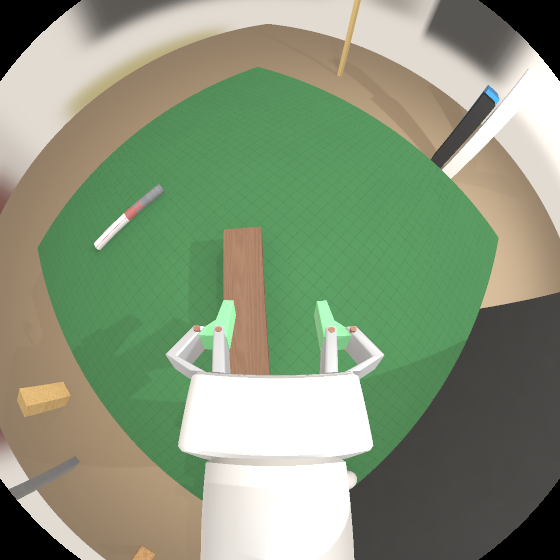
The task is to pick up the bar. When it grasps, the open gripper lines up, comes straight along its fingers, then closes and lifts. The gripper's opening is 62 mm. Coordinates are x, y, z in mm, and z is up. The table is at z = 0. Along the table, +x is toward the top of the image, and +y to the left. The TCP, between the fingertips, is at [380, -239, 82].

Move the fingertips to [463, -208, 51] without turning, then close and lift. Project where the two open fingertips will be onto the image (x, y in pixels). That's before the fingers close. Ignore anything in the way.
[214, 228] and [275, 227]

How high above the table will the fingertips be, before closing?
51 mm

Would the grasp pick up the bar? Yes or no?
No
